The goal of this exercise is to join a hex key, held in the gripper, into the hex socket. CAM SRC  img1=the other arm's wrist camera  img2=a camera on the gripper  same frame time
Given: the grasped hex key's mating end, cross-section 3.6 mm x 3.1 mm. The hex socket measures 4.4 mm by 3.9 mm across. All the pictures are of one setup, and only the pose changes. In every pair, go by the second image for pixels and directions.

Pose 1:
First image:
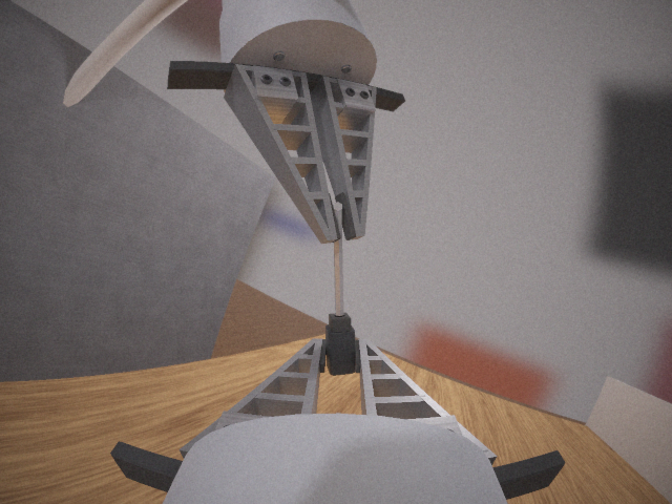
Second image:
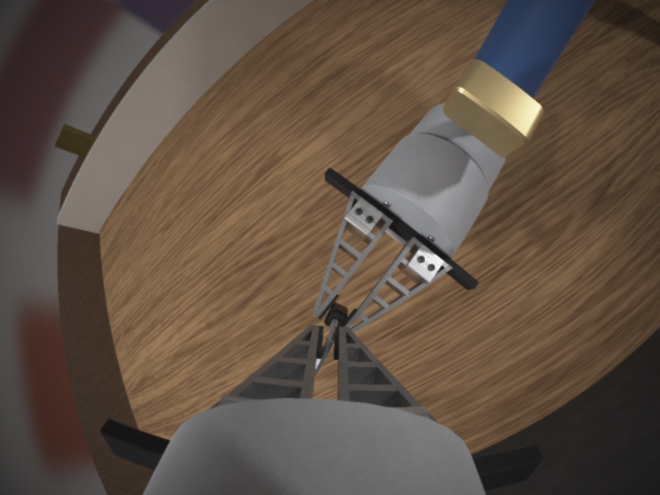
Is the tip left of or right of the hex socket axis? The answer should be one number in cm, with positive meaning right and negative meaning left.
0.00
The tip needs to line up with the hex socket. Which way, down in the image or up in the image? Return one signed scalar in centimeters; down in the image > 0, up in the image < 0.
0.00

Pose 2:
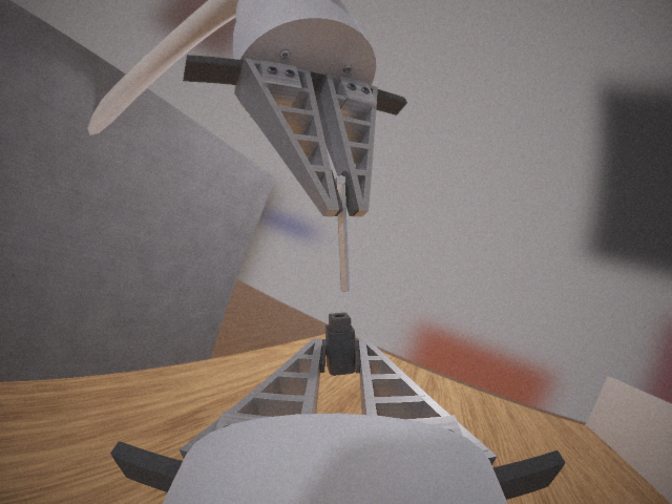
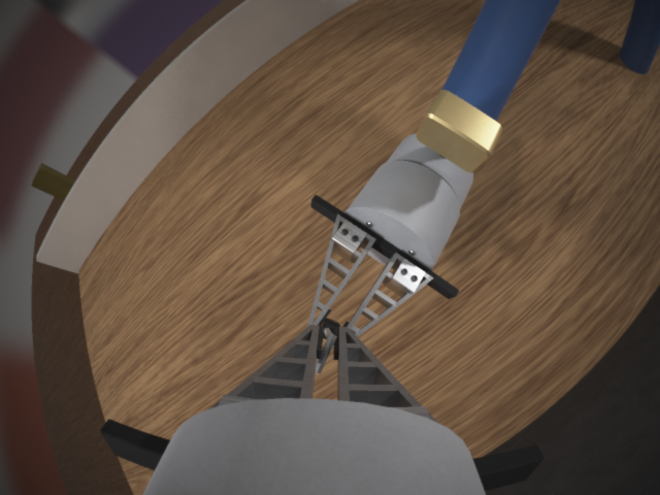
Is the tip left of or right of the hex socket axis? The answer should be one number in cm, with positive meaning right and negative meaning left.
-0.17
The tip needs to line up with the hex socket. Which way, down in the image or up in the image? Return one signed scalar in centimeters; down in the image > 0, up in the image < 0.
0.18

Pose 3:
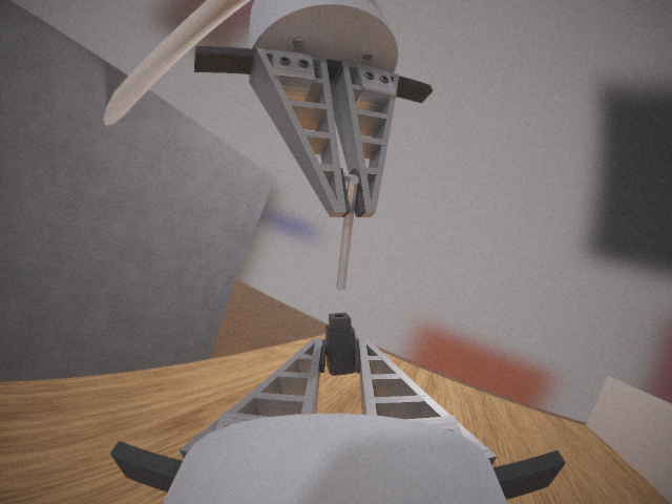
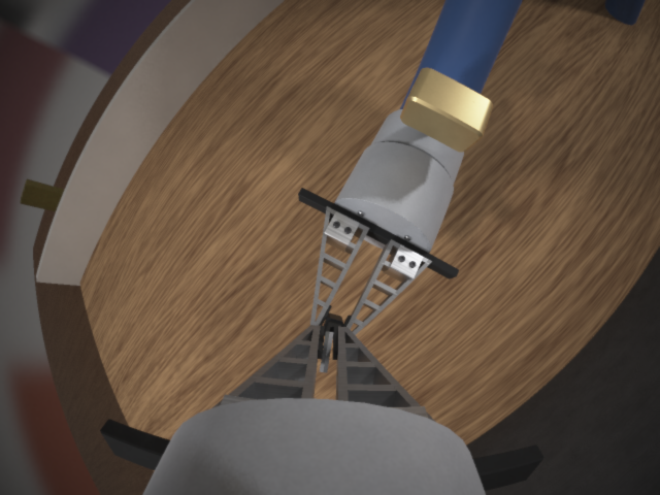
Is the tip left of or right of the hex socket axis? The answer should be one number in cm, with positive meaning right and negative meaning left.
-0.11
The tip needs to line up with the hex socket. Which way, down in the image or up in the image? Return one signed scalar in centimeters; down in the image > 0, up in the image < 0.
-0.07

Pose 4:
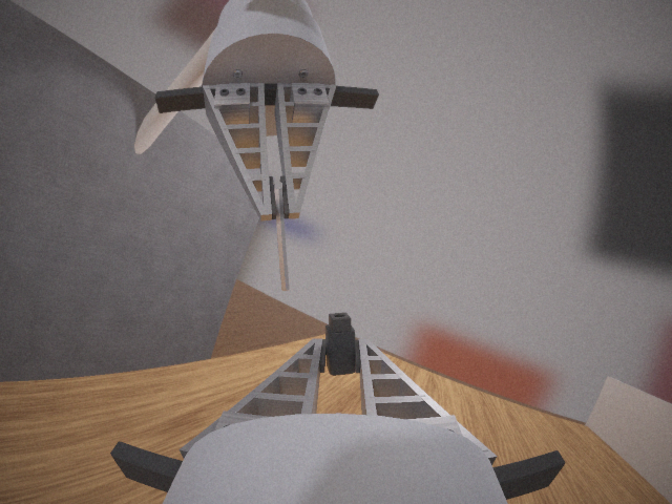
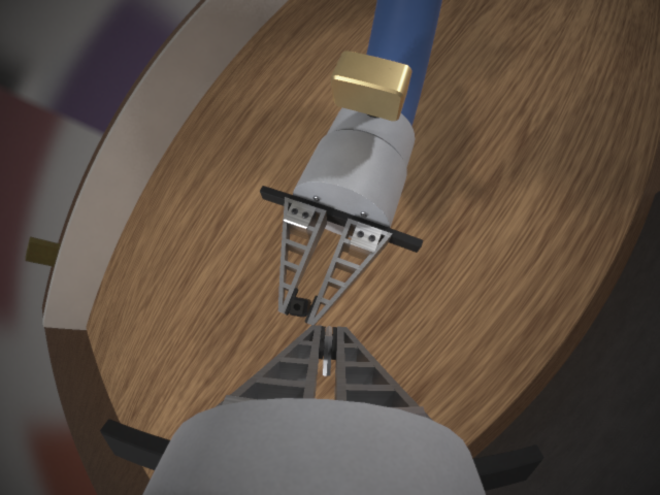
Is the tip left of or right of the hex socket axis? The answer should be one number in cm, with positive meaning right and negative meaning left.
1.92
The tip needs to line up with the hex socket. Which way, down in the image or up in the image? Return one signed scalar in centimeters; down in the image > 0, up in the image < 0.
-1.17

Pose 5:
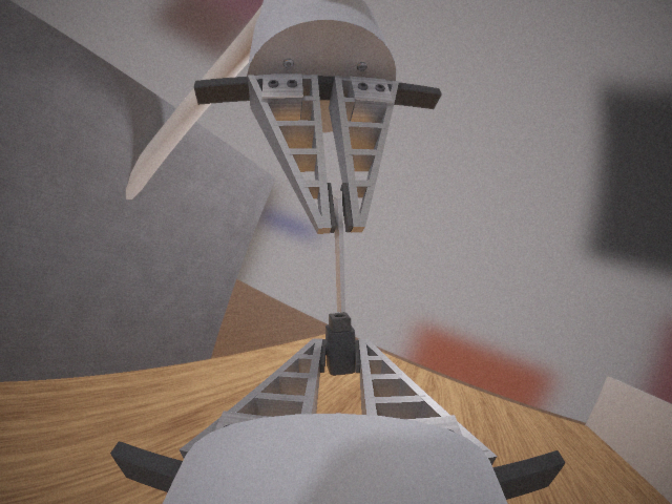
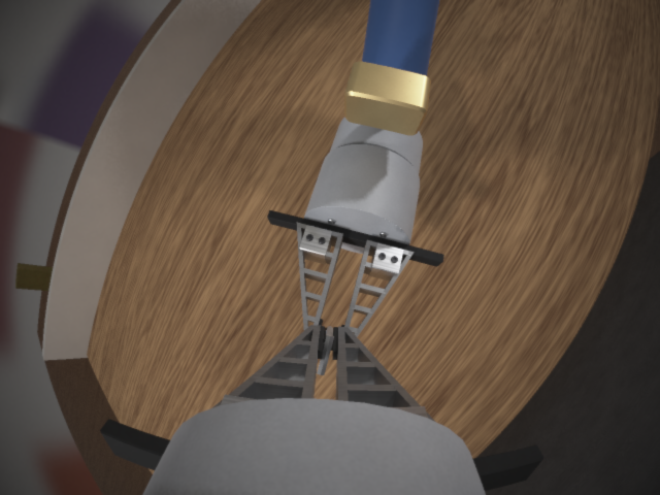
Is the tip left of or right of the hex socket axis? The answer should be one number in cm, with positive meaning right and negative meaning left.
0.14
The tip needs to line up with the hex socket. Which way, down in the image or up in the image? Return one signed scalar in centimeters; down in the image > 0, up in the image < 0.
0.81

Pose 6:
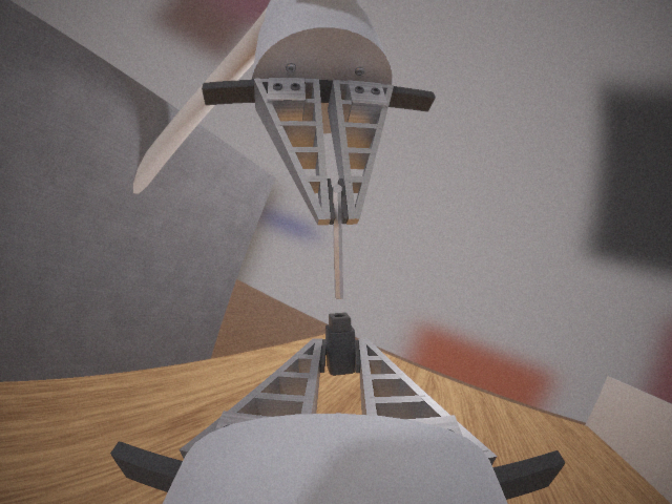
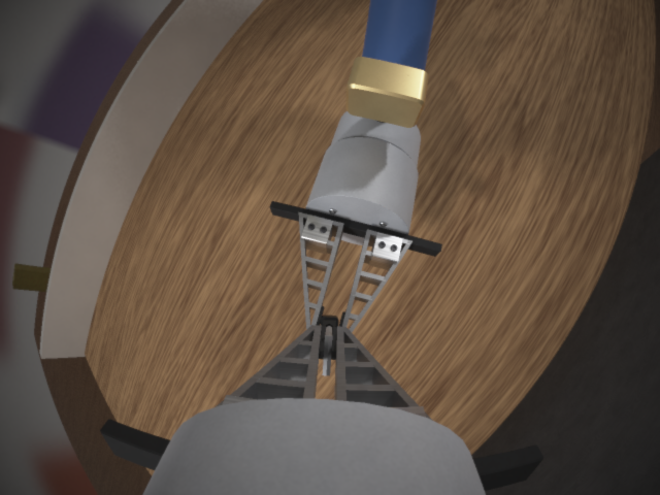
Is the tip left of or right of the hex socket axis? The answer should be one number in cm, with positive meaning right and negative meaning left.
0.00
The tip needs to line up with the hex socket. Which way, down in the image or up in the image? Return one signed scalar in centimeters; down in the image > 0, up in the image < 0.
0.00
